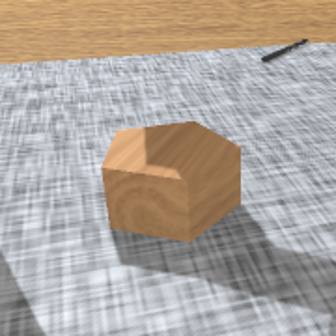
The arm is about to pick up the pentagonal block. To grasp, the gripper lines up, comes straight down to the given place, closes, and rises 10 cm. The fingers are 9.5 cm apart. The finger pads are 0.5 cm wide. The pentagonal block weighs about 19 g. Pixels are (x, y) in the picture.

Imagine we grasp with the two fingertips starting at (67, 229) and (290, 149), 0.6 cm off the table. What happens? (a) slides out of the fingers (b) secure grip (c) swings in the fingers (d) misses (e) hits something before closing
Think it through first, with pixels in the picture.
Way in: clear.
The fingers overlap it by 1.7 cm from their tips.
Width at the pads: 4.3 cm
Once gripped, the pads press on it head-on.
Weight: about 19 g
Center of mass: (170, 177), 0.3 cm horizontally from the middle of where it's gripped
The pads can hold that.
Answer: b
